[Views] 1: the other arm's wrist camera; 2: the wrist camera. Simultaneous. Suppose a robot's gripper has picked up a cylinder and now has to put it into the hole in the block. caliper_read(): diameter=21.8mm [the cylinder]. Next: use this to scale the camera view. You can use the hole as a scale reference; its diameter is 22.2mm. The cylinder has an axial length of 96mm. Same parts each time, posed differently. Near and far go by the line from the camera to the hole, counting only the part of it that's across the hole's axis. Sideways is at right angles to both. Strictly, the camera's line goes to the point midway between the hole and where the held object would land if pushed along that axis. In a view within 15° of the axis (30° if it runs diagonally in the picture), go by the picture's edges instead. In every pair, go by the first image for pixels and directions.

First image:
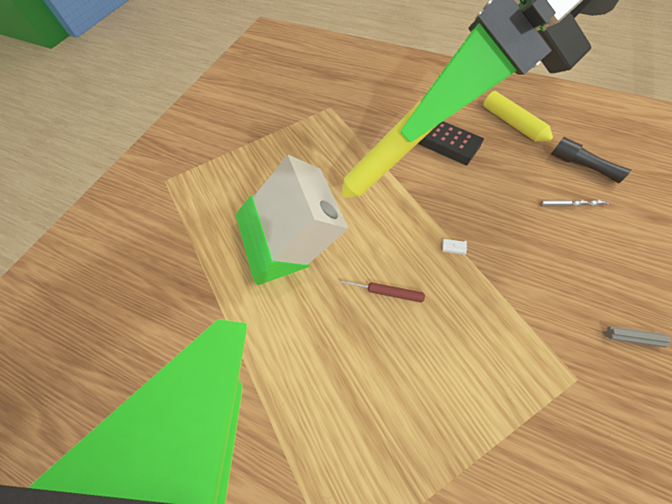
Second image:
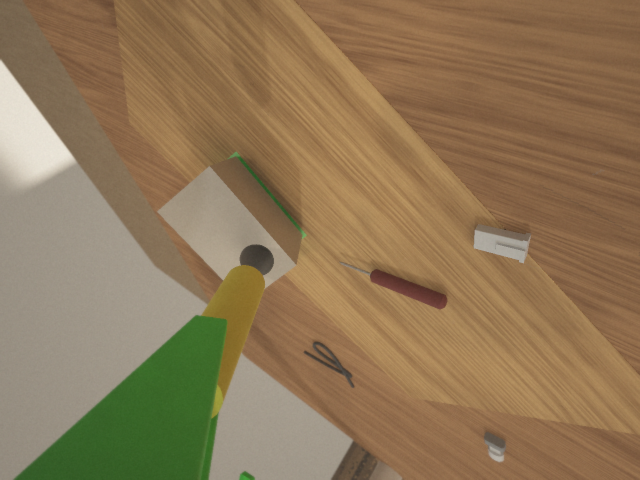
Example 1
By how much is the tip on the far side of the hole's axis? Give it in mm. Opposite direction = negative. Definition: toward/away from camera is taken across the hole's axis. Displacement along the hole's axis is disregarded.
0.0

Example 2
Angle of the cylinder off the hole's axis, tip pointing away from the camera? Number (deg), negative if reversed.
0.0

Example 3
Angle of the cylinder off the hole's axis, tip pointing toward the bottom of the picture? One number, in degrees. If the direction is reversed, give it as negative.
0.0
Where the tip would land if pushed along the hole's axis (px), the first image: (329, 209)
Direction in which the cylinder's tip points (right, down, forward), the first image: [-0.66, 0.56, 0.51]

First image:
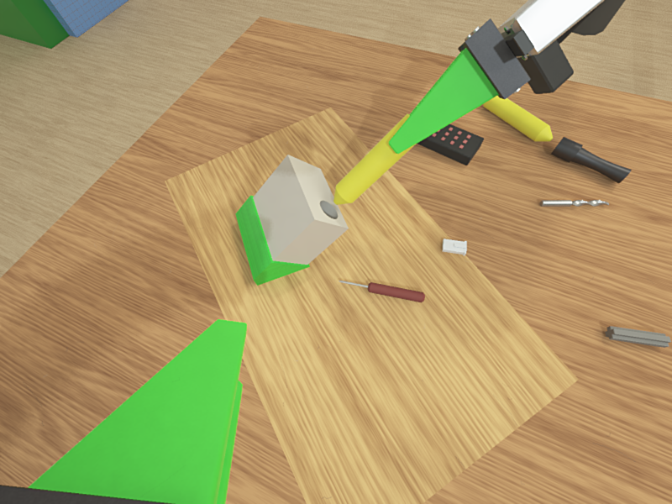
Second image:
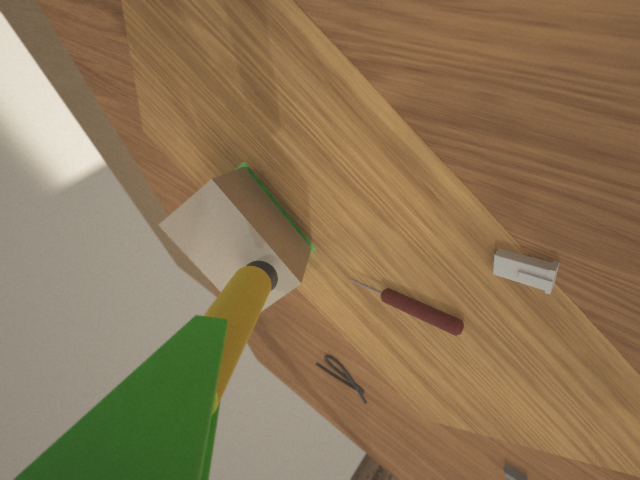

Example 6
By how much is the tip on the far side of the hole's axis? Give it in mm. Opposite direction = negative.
5.3

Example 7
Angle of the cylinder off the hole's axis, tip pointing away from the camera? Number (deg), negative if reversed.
0.1

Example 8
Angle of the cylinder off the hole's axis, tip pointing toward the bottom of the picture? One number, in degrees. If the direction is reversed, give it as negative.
-0.2
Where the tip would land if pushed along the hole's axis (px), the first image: (330, 207)
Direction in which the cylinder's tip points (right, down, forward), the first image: [-0.66, 0.56, 0.51]

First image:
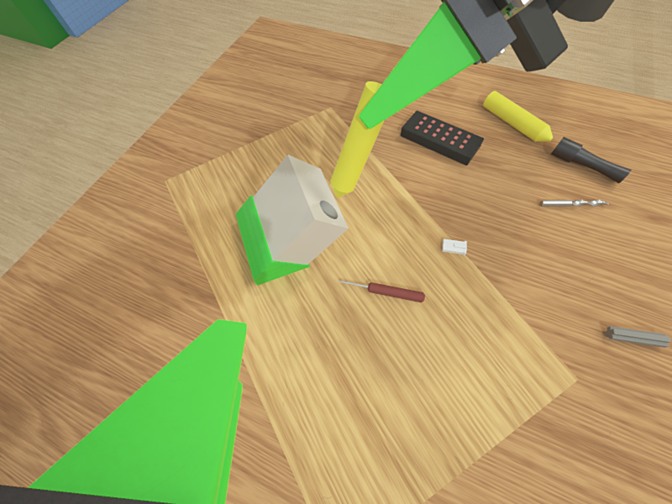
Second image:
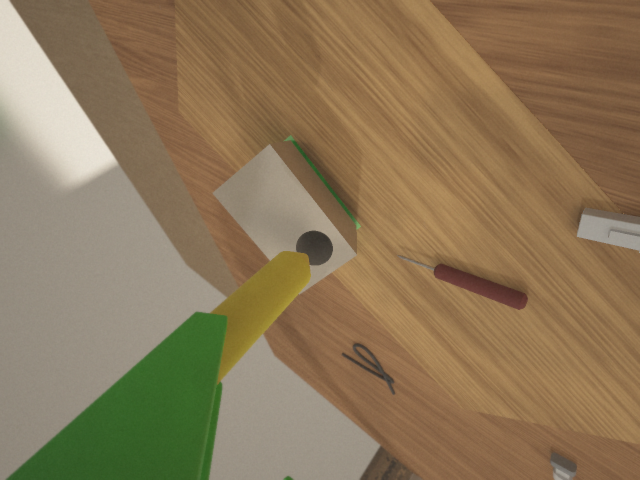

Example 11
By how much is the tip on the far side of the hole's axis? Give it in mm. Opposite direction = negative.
-0.3

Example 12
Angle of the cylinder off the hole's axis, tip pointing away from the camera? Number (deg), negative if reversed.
15.6

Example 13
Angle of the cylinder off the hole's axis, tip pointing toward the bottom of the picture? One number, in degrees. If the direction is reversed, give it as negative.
18.7
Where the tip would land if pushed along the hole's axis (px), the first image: (326, 207)
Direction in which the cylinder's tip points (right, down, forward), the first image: [-0.30, 0.63, 0.72]

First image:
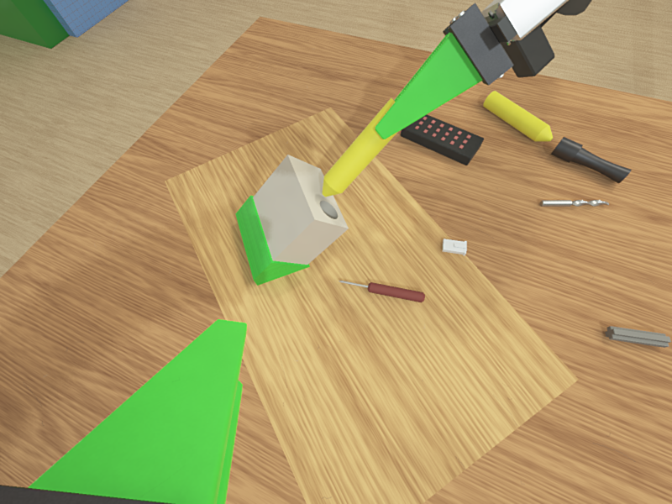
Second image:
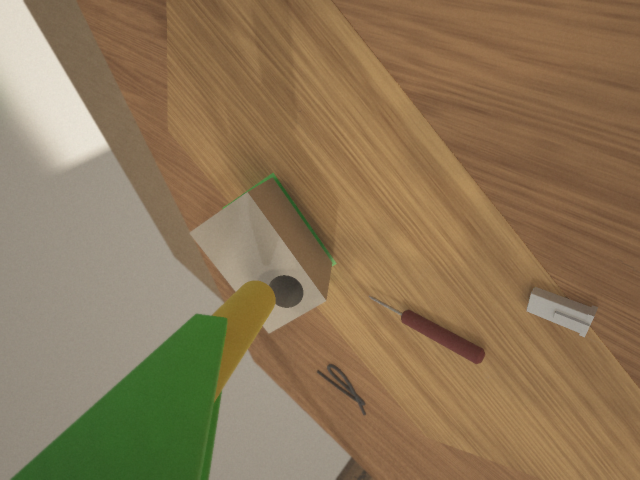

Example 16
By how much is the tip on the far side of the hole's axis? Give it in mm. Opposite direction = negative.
-0.2

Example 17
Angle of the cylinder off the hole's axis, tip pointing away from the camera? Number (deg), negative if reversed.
-6.3

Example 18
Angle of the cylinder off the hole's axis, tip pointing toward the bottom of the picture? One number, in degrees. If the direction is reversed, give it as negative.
2.9
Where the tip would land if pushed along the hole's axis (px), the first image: (319, 199)
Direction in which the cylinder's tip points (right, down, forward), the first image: [-0.65, 0.64, 0.42]

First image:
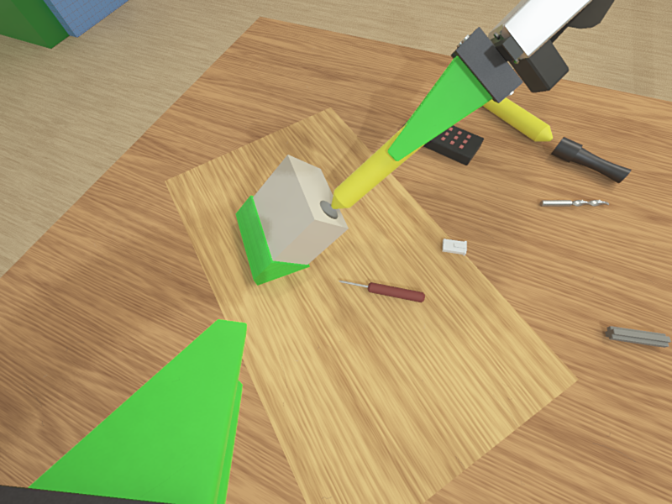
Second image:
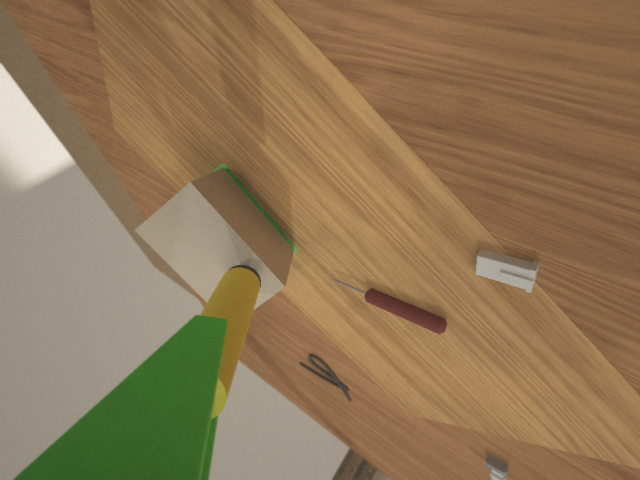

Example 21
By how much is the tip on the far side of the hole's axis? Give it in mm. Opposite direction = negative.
5.0

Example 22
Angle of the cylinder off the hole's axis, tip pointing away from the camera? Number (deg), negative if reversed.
-1.8

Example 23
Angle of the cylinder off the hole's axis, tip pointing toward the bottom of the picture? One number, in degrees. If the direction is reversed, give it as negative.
-2.5
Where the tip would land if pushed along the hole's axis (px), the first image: (331, 208)
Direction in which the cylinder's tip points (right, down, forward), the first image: [-0.69, 0.54, 0.48]
